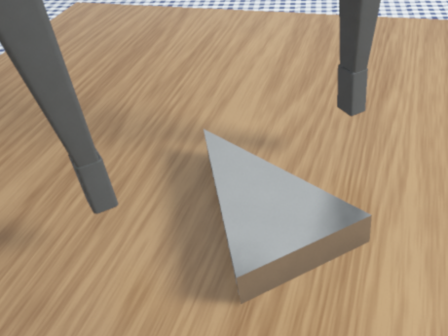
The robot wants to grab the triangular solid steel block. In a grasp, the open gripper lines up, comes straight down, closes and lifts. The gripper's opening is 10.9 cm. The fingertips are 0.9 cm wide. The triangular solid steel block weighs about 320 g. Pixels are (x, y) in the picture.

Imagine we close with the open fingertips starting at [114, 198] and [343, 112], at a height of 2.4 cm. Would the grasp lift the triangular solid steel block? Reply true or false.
false
